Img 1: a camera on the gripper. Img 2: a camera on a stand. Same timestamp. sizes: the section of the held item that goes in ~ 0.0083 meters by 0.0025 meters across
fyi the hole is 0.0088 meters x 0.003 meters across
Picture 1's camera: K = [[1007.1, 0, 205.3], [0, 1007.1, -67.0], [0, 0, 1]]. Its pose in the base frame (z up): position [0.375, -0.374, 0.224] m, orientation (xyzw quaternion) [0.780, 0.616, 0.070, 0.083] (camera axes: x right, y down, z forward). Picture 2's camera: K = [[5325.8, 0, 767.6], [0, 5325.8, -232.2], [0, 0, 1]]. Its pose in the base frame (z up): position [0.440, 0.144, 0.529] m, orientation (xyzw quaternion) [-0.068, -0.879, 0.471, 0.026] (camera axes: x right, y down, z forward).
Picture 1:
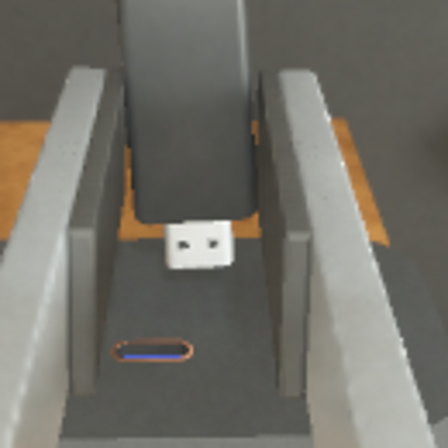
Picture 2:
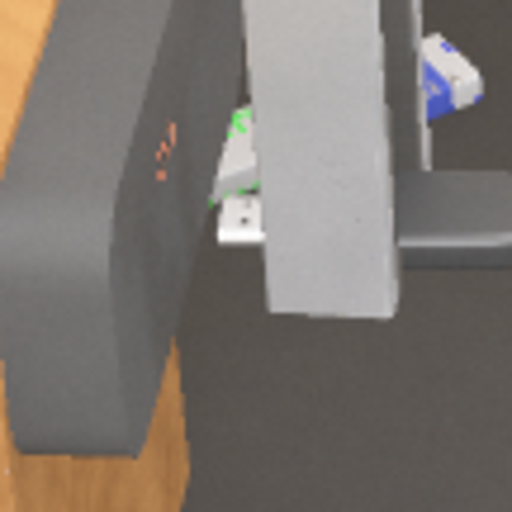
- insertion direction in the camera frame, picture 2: [-1.00, -0.03, 0.08]
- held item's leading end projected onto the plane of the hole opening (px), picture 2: [161, 218]
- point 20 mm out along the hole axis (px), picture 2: [321, 155]

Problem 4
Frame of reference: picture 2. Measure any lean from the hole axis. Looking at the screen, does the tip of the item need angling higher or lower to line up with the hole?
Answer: Higher
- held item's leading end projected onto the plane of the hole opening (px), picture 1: [200, 317]
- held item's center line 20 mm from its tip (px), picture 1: [189, 112]
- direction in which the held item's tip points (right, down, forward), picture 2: [-1.00, 0.00, 0.04]
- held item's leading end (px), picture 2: [220, 220]
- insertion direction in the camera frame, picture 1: [0.01, 0.98, 0.22]
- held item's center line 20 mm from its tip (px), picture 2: [378, 220]
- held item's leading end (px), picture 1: [199, 263]

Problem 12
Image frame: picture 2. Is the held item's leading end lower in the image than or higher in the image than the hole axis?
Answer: lower

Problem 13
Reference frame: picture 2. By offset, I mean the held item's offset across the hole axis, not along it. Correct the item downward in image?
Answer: No

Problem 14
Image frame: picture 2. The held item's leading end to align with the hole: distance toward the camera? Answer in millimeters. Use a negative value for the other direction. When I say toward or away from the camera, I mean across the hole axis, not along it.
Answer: -0.5
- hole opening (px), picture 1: [152, 350]
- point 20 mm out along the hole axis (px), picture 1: [148, 195]
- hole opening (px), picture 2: [165, 149]

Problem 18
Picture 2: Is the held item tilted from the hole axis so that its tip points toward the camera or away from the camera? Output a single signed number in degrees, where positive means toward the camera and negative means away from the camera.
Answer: +2
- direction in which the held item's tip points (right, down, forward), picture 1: [0.06, 0.97, 0.22]
